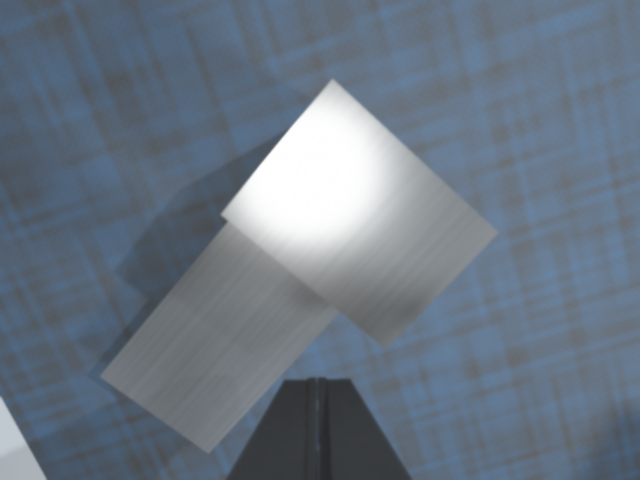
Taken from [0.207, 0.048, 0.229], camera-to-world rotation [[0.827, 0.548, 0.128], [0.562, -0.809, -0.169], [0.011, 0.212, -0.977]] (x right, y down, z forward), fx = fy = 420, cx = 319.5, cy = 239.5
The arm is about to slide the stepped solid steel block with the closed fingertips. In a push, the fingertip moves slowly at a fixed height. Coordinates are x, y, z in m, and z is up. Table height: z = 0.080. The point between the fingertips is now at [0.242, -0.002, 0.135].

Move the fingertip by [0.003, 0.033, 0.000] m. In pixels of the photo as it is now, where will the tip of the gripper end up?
[404, 304]

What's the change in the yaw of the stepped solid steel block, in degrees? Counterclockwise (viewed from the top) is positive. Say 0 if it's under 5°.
17

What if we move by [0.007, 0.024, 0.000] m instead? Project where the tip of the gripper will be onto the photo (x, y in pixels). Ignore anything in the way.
[394, 342]

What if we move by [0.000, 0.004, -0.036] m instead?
[322, 328]

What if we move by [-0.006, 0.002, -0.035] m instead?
[305, 323]

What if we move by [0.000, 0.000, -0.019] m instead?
[317, 362]
